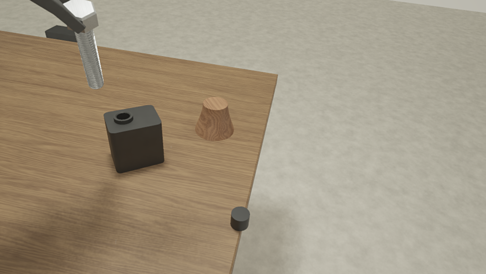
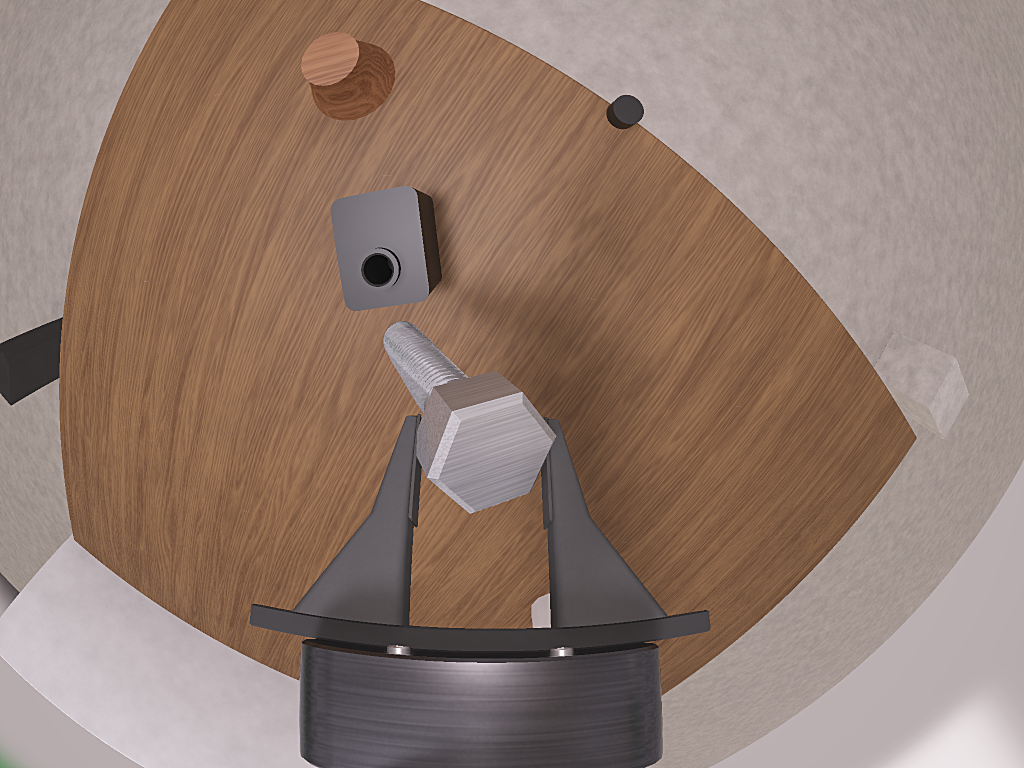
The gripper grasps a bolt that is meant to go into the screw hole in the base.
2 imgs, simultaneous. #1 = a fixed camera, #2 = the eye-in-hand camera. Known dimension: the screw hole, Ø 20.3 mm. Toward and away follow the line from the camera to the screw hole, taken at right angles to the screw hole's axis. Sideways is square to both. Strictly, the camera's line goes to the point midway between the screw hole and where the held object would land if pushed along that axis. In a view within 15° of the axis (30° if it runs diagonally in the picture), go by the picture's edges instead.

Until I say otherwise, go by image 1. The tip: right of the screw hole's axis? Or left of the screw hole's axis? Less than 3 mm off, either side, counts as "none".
Left

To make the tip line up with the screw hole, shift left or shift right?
Right

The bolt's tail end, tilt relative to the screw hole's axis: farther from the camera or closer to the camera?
Closer

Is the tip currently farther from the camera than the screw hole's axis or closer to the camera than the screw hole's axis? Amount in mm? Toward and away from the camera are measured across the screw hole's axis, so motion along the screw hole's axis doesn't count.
Closer, 29.9 mm
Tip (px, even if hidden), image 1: (96, 84)
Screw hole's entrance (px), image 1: (123, 115)
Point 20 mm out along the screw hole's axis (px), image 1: (121, 104)
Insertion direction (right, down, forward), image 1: [-0.08, 0.80, 0.60]
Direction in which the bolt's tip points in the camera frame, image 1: [-0.21, 0.52, 0.83]
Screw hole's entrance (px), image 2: (377, 270)
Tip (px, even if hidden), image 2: (401, 339)
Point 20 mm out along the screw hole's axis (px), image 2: (369, 273)
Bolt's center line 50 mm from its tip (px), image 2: (425, 370)
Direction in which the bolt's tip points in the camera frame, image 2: [-0.42, -0.34, 0.84]
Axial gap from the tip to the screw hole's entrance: 74.8 mm
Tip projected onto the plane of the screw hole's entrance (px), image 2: (423, 309)
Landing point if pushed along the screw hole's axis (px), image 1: (105, 129)
